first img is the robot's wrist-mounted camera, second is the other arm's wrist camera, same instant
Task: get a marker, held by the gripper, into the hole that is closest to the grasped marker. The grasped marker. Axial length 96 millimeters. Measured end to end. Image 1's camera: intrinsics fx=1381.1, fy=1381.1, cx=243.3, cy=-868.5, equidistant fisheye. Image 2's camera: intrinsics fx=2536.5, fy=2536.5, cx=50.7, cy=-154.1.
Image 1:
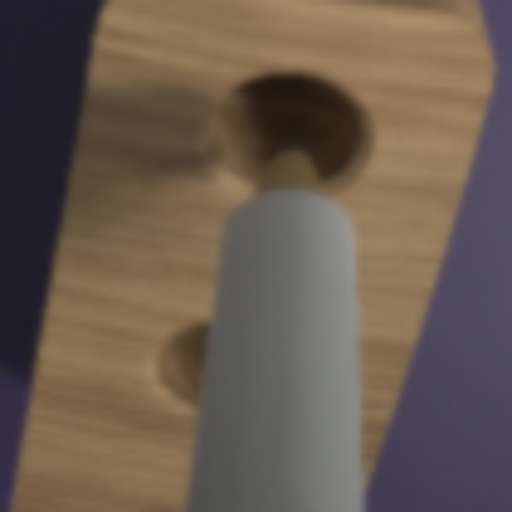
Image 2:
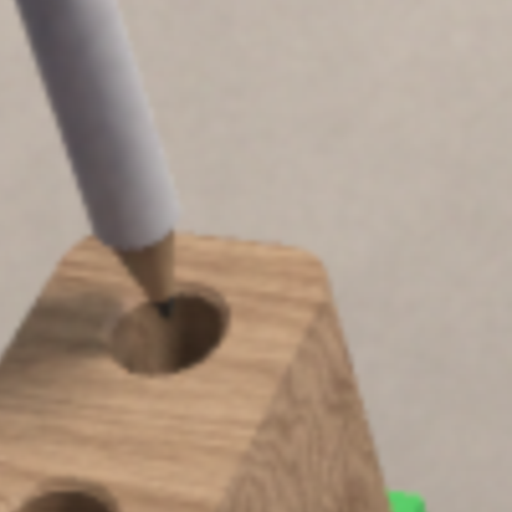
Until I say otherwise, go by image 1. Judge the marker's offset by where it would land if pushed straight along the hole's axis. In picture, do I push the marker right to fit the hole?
No
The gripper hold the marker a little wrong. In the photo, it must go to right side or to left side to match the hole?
Left side
